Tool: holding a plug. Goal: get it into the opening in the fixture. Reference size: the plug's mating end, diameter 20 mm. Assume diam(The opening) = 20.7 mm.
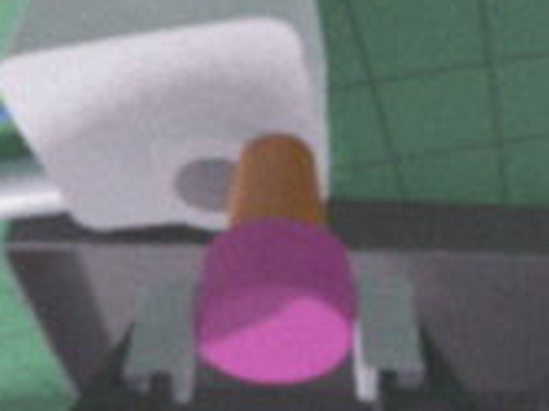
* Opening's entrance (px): (215, 186)
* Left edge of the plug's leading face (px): (238, 160)
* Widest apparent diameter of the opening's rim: 87 px
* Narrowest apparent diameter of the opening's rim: 56 px
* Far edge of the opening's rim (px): (215, 213)
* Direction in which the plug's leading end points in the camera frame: [0.00, -0.78, 0.63]
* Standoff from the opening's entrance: 0.6 cm
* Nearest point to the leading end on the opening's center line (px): (213, 207)
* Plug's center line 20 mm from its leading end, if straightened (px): (274, 237)
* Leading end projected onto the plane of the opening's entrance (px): (278, 141)

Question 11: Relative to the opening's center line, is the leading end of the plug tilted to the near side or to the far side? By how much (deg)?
Far side, 7°

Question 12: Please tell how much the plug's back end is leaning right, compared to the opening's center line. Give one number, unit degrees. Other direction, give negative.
0

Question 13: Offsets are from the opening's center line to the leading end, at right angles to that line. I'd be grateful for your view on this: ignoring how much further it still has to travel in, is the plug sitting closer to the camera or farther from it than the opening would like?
closer

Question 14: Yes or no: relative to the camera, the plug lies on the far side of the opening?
No
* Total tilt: 7°
